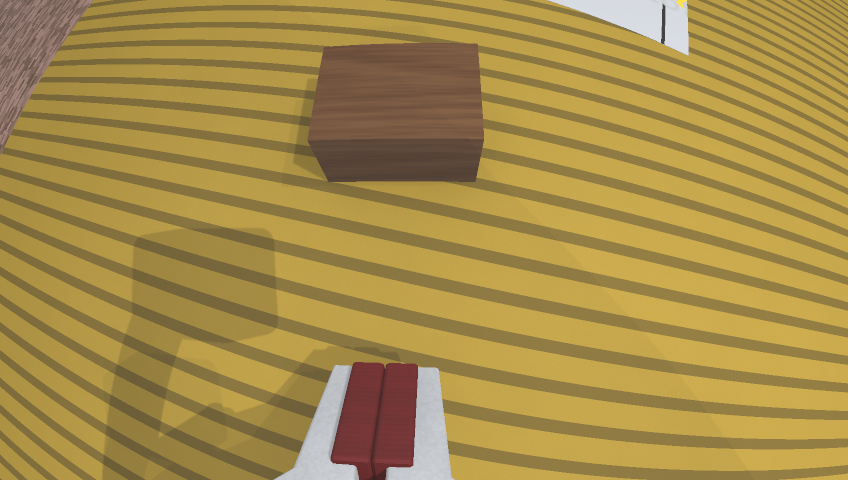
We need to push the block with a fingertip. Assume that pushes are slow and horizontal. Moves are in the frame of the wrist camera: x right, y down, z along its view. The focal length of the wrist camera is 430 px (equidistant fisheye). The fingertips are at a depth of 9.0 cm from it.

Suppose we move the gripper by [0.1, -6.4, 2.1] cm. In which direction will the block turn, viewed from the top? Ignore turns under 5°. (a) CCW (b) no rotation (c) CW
b

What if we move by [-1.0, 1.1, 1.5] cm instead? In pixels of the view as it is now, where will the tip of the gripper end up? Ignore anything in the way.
[354, 409]

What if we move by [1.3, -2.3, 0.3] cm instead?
[449, 285]

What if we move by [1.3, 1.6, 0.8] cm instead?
[442, 441]

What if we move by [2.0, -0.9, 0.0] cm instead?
[477, 351]

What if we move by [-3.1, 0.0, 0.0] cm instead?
[253, 383]
